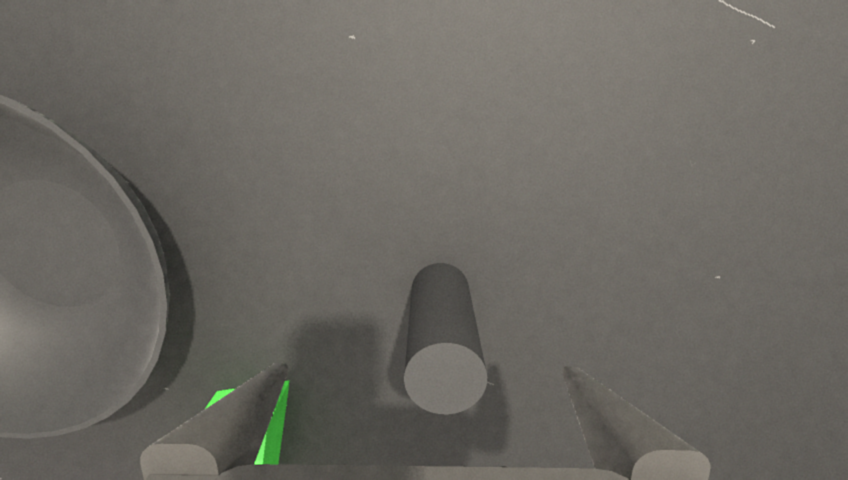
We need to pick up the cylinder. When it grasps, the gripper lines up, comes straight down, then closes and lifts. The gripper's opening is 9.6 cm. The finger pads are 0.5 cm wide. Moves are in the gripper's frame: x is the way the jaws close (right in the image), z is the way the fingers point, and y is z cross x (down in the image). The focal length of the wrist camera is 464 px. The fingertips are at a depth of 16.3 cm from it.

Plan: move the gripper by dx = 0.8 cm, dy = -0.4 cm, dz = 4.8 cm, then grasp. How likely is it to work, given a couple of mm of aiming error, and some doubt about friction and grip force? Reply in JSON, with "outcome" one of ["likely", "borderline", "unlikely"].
{"outcome": "unlikely"}

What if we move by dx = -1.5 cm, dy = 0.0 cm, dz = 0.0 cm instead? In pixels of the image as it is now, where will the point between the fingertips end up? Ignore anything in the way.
[381, 369]

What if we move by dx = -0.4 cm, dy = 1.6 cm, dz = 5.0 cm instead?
[417, 338]
